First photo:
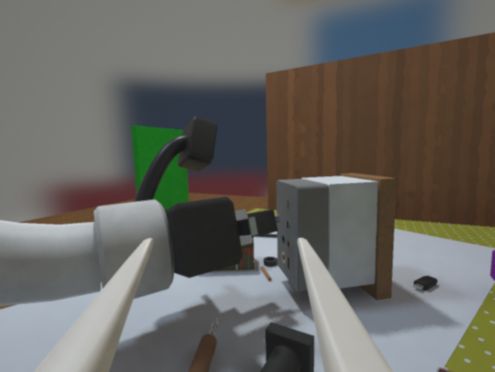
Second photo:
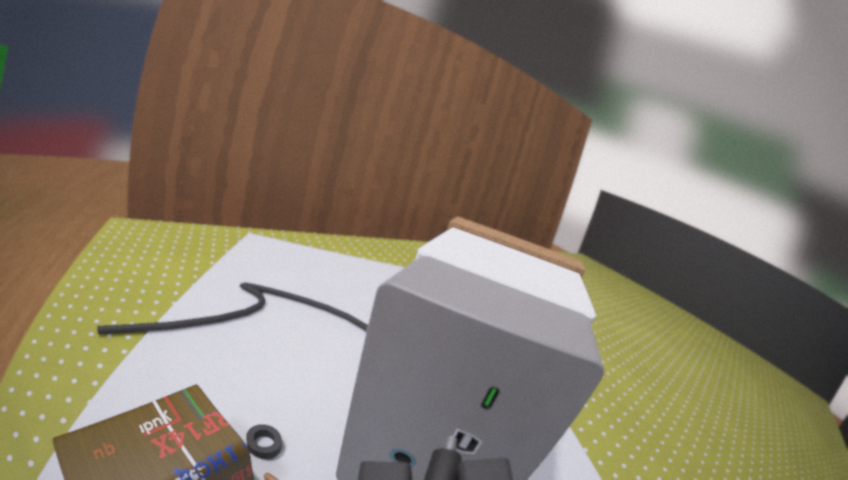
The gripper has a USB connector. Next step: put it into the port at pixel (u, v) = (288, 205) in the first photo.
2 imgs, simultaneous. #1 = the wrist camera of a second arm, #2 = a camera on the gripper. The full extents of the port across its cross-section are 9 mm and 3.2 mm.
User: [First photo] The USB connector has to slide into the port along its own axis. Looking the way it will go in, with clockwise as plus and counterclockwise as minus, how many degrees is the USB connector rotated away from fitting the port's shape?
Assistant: -17°
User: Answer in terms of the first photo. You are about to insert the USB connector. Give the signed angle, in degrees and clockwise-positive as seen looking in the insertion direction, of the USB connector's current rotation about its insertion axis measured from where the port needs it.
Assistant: -17°
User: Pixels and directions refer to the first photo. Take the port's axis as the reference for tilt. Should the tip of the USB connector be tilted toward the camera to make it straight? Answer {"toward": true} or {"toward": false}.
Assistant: {"toward": true}
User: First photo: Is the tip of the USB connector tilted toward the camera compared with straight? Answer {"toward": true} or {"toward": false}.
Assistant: {"toward": false}
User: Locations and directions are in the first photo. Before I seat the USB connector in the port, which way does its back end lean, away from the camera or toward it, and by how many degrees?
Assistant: Toward the camera, by 5 degrees.
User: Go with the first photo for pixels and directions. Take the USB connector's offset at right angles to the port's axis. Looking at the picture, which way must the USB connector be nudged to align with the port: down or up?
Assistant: Up
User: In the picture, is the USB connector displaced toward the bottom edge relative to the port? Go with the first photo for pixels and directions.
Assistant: Yes
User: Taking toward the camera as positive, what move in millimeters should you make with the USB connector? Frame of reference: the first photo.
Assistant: 7.6 mm
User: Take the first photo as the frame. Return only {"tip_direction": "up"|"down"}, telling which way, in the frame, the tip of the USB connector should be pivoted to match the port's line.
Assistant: {"tip_direction": "down"}
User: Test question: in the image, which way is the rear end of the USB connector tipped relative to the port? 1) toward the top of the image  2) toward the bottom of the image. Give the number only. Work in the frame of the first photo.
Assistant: 2
